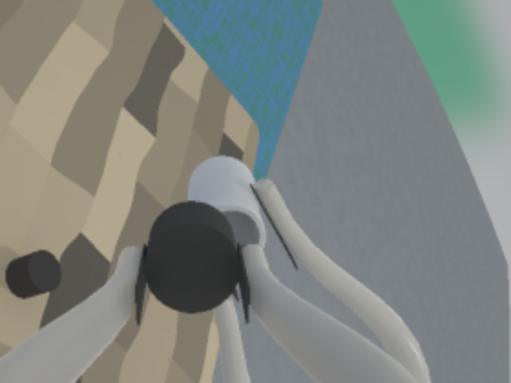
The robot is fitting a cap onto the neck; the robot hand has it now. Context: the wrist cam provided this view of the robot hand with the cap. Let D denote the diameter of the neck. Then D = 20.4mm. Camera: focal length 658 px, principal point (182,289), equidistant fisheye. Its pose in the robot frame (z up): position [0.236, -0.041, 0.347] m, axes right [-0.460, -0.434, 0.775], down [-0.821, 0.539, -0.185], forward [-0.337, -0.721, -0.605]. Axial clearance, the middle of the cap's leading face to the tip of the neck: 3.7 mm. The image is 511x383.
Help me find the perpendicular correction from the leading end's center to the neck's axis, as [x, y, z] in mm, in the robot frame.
[-5.2, -5.1, 9.3]
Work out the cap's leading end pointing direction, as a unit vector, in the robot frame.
[0.00, -0.88, -0.48]
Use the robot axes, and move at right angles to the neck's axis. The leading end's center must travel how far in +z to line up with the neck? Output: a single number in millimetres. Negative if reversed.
9
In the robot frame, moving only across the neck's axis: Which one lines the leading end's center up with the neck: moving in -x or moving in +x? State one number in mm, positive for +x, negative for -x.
-5
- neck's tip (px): (231,237)
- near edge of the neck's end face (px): (228,205)
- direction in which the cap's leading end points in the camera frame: [0.01, -0.38, 0.92]
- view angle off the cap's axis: 18 degrees
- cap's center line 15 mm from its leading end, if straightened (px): (191,259)
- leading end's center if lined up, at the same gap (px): (232,241)
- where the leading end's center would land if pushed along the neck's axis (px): (191,238)
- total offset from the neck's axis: 12 mm
